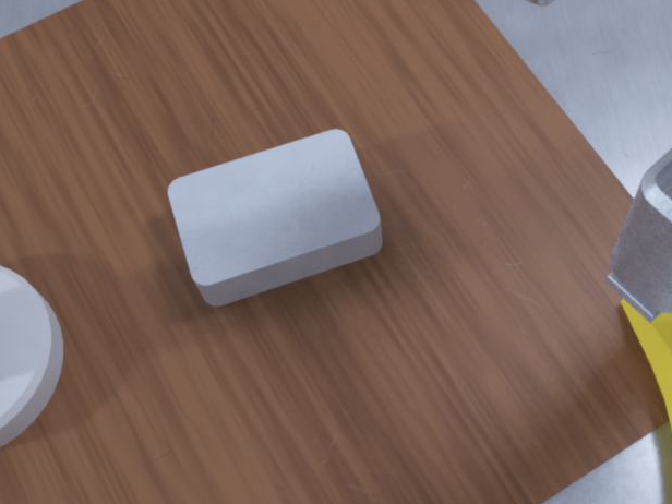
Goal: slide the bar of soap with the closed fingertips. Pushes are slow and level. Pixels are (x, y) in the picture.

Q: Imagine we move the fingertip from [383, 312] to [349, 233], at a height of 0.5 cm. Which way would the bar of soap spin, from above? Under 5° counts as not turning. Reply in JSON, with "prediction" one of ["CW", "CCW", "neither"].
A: {"prediction": "CCW"}
